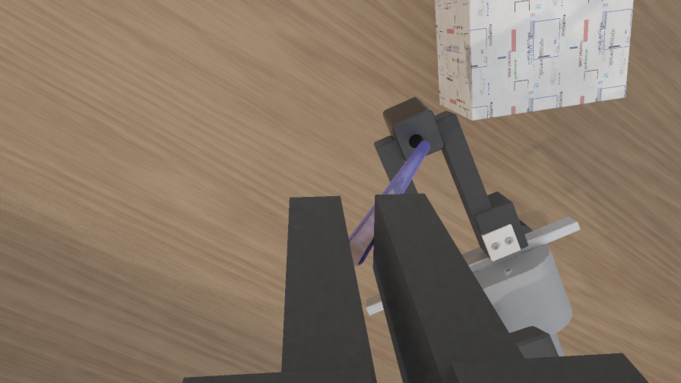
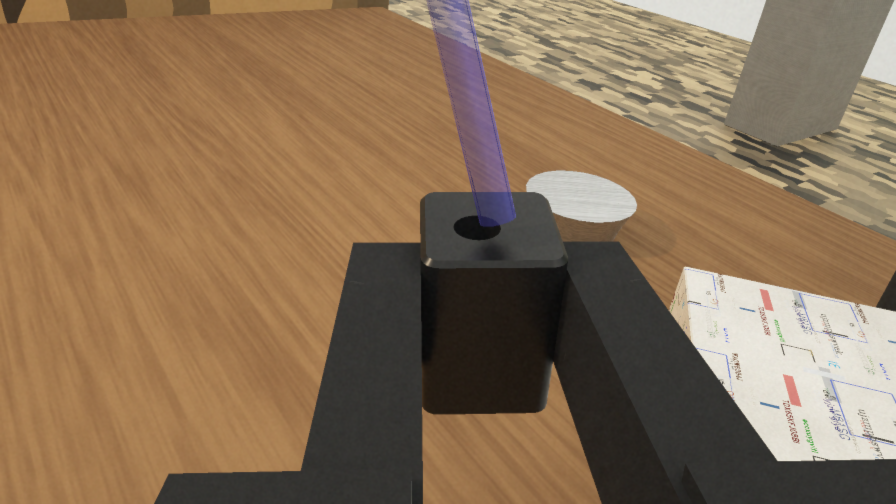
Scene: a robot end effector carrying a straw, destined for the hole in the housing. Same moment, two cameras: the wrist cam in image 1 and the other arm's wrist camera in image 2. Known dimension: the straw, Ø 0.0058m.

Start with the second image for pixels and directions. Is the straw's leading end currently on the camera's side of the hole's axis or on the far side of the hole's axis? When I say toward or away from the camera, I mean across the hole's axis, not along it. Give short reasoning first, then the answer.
The second image: tip at (498, 219), hole at (477, 227)
The first image: tip at (424, 146), hole at (416, 141)
Let g be the gap along the axis, d the offset away from the second image's camera, and s the offset to the right in the second image
s ≈ 3.3 mm
In the second image it looks 1.4 mm out along the axis: 0.85 g + 0.52 d - 0.01 s = 1.4
In the first image it looks 4.8 mm out along the axis: 0.36 g - 0.87 d + 0.34 s = 4.8
Solving: g = 3.4 mm, d = -2.8 mm
Final answer: camera's side

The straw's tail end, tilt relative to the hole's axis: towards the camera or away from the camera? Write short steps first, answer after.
If it were straight, the straw would be seen about 59° from end-on
It's seen about 74° from end-on
Its tail end leans 74 - 59 = 15° away from the camera, so its tip points towards the camera
Final answer: away

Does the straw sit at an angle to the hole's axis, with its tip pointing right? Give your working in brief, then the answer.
Tip at (498, 219)
30 mm back along its center line: (453, 24)
If it were straight, that would be at (512, 25)
The difference has a component of 60.5 px left
At about 7.25 px/mm, that's 60.5 / 7.25 = 8.3 mm
Its tail end leans asin(8.3 / 30) = 16° that way, so its tip points right
Final answer: yes
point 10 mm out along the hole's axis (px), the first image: (420, 146)
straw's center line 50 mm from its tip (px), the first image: (413, 163)
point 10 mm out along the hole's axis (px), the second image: (480, 172)
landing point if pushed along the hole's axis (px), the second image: (496, 237)
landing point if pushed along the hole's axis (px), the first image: (423, 144)
